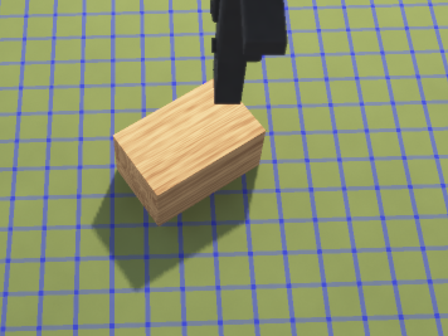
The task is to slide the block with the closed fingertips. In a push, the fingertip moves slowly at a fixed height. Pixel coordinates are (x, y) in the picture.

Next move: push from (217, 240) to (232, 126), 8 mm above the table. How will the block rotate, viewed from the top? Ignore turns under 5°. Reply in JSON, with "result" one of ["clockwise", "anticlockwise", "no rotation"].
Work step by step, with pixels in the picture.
In the picture, it goes mostly up.
The center of mass is at (188, 150). Projected to the push's height, it's at (188, 160).
The push's line passes right of the center of mass.
Pushing up, right of the center of mass, turns it counterclockwise.
Answer: {"result": "anticlockwise"}
